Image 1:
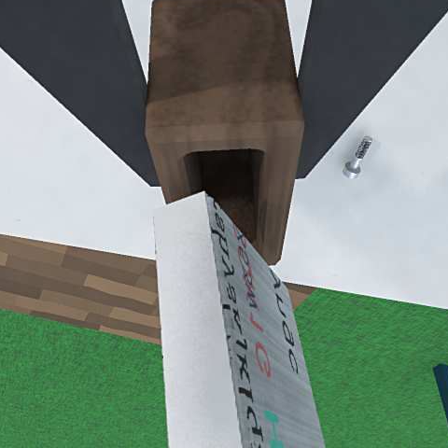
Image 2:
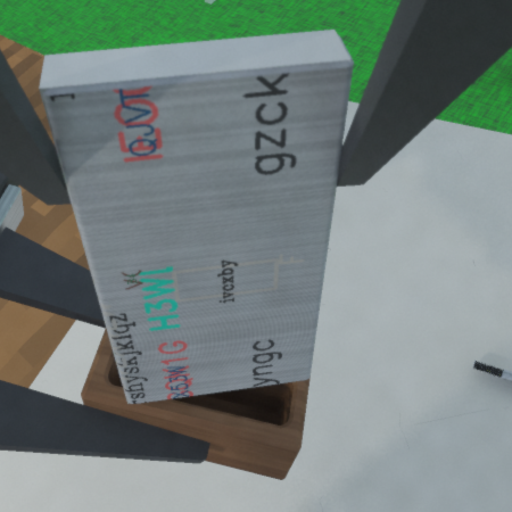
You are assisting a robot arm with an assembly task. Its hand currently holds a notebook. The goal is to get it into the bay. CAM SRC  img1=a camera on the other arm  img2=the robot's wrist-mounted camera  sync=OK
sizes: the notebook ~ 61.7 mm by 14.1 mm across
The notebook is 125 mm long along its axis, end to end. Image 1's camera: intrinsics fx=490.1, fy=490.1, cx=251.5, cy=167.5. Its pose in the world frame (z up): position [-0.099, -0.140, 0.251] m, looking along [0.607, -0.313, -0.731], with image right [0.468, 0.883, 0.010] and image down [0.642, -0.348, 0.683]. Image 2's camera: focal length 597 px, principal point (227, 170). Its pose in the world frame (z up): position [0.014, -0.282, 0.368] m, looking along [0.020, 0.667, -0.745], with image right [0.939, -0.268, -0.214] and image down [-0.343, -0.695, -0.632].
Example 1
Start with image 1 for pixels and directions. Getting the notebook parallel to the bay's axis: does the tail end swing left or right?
Left

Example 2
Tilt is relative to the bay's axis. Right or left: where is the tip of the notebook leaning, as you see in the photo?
left

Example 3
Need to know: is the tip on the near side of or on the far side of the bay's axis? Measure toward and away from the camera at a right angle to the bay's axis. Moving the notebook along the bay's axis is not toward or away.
Far side

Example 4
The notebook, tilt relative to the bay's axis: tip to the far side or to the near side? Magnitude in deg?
Far side, 6°

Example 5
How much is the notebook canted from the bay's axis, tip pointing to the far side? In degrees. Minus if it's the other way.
6

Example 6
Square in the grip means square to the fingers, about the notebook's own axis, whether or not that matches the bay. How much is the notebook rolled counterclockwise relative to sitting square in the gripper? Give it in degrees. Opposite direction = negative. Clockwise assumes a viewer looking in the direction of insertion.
4

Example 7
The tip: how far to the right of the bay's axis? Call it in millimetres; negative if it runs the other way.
0.3

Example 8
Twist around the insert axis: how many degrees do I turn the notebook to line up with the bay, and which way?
20°, clockwise
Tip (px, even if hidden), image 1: (231, 256)
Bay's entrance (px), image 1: (228, 221)
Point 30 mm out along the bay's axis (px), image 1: (234, 339)
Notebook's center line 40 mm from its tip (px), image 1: (259, 422)
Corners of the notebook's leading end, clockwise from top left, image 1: (154, 210), (205, 192), (285, 288), (249, 299)
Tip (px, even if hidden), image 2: (218, 374)
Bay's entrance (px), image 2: (201, 379)
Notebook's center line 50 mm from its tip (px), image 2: (212, 284)
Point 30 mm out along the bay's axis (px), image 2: (204, 343)
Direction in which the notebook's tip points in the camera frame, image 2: [0.02, 0.74, 0.67]
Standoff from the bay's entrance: 7.5 mm
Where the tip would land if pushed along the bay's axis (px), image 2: (217, 382)
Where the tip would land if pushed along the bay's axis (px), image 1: (230, 229)

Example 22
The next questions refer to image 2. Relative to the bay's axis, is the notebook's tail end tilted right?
No

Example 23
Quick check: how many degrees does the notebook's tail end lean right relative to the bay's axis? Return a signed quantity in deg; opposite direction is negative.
-5
